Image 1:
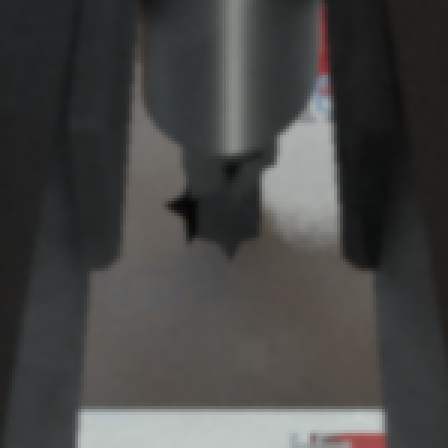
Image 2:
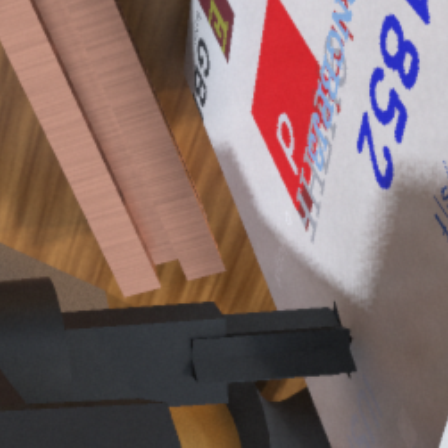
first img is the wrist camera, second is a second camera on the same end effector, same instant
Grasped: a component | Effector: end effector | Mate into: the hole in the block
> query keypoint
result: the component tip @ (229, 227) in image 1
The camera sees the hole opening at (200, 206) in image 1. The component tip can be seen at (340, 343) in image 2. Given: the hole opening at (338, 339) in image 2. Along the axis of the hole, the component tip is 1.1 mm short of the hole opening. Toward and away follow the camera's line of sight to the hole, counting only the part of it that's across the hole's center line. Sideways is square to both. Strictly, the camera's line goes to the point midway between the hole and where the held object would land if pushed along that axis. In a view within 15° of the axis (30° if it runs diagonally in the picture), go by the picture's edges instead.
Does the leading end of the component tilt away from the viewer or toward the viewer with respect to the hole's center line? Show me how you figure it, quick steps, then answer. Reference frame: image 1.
If it were straight, the component would be seen about 30° from end-on
It's seen about 24° from end-on
Its back end leans 30 - 24 = 6° toward the viewer, so its leading end points away from the viewer
Answer: Away
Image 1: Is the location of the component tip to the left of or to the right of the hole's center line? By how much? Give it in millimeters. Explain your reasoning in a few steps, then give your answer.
Leading end at (229, 227), hole at (200, 206)
Gap along the axis ≈ 1.1 mm
Pushed straight in, it lands at (229, 234)
Its miss has a component of 28.3 px to the right
Scale that way ≈ 10.76 px/mm
Offset = 28.3 / 10.76 = 2.6 mm
Answer: Right, 2.6 mm
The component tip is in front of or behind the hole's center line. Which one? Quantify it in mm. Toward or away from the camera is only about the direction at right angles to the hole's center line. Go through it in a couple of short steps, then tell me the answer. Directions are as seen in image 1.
Image 1: leading end at (229, 227), hole at (200, 206)
Image 2: leading end at (340, 343), hole at (338, 339)
Let g be the gap along the axis, d the offset away from image 1's camera, and s the offset to the right in image 1
s ≈ 2.6 mm
In image 1 it looks -1.7 mm out along the axis: 0.51 g + 0.86 d - 0.02 s = -1.7
In image 2 it looks -0.2 mm out along the axis: 0.94 g + 0.21 d - 0.25 s = -0.2
Solving: g = 1.0 mm, d = -2.5 mm
Answer: In front, 2.5 mm
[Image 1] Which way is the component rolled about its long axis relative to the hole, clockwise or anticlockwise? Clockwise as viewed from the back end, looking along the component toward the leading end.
Anticlockwise
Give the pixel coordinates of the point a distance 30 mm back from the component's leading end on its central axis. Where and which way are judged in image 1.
(230, 31)
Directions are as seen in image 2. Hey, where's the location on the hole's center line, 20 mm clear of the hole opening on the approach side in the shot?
(111, 338)
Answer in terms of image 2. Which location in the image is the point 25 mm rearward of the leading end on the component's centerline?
(52, 363)
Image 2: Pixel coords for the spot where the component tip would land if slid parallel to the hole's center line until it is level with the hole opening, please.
(354, 343)
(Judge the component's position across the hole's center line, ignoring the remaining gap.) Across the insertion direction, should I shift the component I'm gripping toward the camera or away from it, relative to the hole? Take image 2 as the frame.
I should shift it away from the camera.
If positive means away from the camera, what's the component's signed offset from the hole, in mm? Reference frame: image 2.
-3.6 mm
